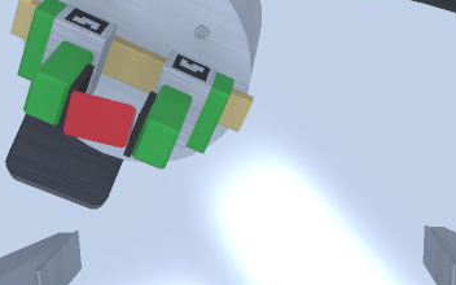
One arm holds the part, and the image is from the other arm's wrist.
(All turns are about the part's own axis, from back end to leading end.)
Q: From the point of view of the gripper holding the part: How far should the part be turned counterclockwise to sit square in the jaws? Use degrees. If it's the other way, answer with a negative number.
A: 9
